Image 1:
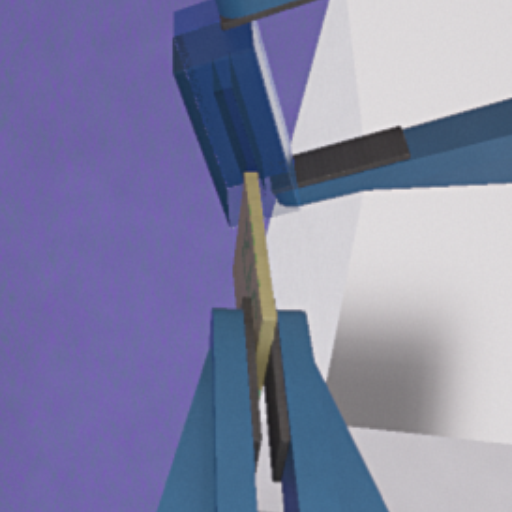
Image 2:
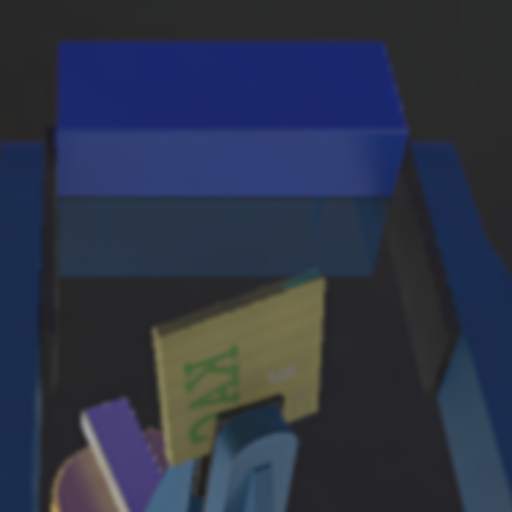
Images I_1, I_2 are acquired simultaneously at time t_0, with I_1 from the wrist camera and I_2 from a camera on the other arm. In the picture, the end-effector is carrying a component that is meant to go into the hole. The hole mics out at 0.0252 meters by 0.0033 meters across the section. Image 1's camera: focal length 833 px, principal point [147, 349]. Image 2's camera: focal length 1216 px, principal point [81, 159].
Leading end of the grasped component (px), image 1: [243, 223]
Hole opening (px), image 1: [241, 147]
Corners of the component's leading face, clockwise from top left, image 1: [244, 171], [257, 171], [243, 269], [232, 269]
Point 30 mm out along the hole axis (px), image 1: [250, 251]
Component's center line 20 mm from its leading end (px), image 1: [253, 309]
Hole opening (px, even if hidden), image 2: [210, 231]
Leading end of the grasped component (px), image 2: [239, 301]
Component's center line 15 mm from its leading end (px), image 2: [241, 368]
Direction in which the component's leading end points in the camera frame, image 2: [-0.10, -0.71, -0.70]
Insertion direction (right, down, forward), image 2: [0.00, -0.71, -0.70]
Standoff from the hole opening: 15.9 mm
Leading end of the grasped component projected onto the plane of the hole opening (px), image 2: [251, 221]
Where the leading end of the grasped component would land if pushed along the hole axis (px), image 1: [239, 171]
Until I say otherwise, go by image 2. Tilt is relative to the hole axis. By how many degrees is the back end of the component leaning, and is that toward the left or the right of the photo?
5.9°, toward the right.
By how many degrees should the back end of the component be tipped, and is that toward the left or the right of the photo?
5.9°, toward the left.
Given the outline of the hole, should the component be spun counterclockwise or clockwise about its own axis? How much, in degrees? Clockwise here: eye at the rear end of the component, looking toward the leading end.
20.4° counterclockwise
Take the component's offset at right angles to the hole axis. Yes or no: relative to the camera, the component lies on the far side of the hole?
Yes
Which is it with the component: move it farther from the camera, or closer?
Move it closer to the camera, 2.6 mm.
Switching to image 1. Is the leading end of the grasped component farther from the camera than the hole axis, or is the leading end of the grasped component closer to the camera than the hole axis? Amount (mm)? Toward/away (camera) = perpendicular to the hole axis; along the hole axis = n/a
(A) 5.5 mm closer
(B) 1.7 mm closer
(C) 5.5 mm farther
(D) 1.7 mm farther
C
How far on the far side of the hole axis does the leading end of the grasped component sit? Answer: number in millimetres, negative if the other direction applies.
5.5
